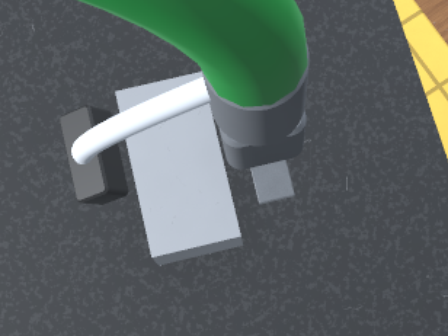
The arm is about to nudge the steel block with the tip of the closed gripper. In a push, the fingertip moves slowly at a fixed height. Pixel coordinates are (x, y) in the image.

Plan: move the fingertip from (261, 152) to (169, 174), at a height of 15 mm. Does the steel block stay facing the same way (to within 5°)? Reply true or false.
true
